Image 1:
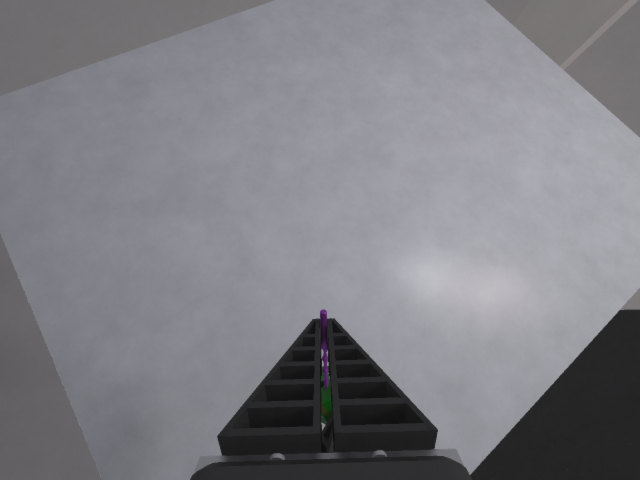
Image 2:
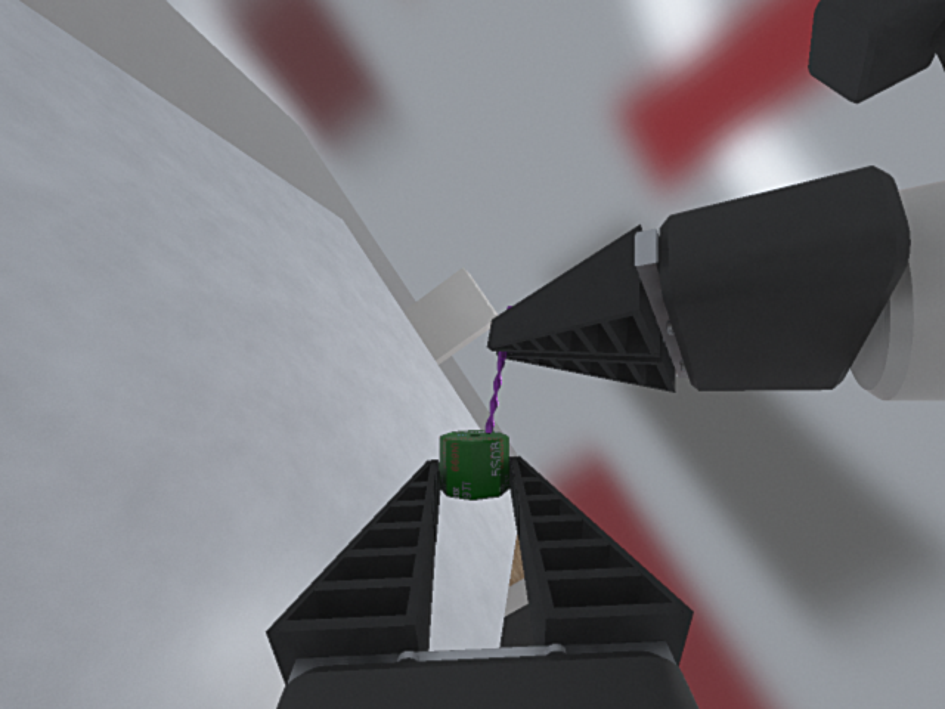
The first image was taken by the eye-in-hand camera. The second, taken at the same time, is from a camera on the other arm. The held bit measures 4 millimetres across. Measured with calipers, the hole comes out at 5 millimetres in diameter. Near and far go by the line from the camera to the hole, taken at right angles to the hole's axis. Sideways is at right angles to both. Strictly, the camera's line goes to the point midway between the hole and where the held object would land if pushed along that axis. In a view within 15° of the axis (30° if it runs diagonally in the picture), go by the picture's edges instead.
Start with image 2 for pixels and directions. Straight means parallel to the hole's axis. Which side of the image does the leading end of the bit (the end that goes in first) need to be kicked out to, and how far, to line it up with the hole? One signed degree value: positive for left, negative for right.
-11°
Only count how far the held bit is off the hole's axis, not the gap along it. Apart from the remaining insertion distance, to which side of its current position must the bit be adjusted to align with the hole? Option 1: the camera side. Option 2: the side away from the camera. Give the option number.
1
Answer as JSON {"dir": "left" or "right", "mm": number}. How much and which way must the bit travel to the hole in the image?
{"dir": "left", "mm": 5.8}
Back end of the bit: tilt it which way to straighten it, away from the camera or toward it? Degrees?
Toward the camera, 19°
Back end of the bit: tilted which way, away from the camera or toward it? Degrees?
Away from the camera, 19°
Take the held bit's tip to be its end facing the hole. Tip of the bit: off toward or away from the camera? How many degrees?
Toward, 19°
